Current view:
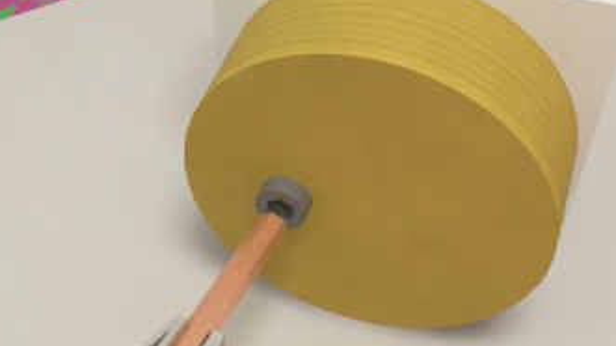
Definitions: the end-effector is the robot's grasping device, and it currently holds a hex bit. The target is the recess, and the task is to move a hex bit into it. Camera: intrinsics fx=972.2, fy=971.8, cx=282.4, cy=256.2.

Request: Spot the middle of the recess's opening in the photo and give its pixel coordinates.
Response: (280, 209)
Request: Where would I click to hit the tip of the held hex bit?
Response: (274, 222)
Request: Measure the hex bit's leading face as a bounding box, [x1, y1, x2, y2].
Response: [264, 212, 285, 231]
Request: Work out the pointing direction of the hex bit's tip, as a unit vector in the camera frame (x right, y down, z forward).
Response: [0.45, -0.69, 0.57]
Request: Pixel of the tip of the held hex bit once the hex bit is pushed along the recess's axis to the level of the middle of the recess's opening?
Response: (278, 214)
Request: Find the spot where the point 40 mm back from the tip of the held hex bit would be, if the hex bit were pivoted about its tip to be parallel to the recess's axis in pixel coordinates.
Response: (224, 332)
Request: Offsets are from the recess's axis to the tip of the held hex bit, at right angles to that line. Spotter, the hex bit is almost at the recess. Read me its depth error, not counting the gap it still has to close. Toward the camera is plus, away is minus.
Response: -2.2 mm
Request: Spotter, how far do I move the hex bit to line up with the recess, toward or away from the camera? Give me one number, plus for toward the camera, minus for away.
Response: +2.2 mm
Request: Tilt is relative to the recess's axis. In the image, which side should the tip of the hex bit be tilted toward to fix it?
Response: Left
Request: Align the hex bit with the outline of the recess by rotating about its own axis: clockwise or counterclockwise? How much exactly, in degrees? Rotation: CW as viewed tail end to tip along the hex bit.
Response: Clockwise, 11°
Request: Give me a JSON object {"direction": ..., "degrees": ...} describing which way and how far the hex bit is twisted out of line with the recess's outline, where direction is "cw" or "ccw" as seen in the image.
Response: {"direction": "ccw", "degrees": 11}
